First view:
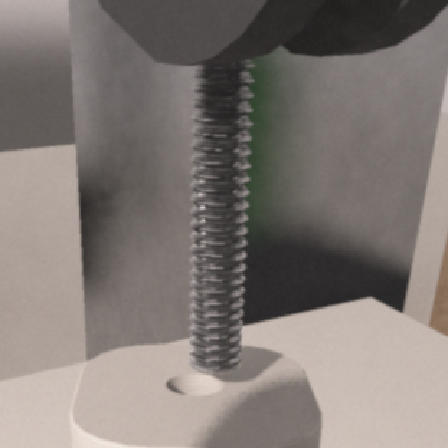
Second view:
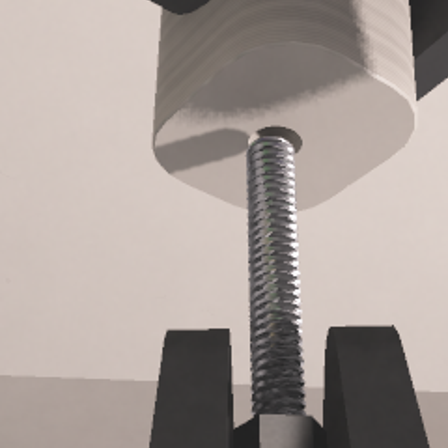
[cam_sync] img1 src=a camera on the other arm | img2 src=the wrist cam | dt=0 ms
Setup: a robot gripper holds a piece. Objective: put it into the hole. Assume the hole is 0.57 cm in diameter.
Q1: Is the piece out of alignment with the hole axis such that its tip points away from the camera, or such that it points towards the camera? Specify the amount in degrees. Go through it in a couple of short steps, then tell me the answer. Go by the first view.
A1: Tip at (214, 364)
20 mm back along its center line: (221, 135)
If it were straight, that would be at (221, 133)
The difference has a component of 1.2 px towards the camera
At about 1.25 px/mm, that's 1.2 / 1.25 = 1.0 mm
Its rear end leans asin(1.0 / 20) = 3° that way, so its tip points away from the camera
Final answer: 3 degrees away
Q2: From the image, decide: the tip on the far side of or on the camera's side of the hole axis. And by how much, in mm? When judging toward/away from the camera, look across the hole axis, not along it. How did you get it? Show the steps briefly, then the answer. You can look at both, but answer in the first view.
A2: The first view: tip at (214, 364), hole at (195, 384)
The second view: tip at (269, 149), hole at (275, 143)
Let g be the gap along the axis, d the offset away from the first view's camera, and s the offset to the right in the first view
s ≈ 1.8 mm
In the first view it looks 1.9 mm out along the axis: 0.93 g + 0.37 d = 1.9
In the second view it looks -0.6 mm across the axis (right is positive): -0.66 d - 0.75 s = -0.6
Solving: g = 2.5 mm, d = -1.1 mm
Final answer: 1.1 mm to the camera's side
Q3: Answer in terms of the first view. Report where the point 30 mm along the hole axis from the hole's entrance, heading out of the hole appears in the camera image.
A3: (200, 29)
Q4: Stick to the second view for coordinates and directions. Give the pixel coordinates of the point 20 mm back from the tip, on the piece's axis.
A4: (275, 318)
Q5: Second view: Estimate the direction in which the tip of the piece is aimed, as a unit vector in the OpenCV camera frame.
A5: [-0.01, -0.87, 0.49]
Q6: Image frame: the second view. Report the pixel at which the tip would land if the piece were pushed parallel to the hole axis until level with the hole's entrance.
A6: (270, 130)
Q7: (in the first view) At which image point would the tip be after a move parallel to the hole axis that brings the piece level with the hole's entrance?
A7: (214, 389)
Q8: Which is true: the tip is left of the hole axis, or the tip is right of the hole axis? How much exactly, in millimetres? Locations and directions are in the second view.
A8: 0.6 mm left
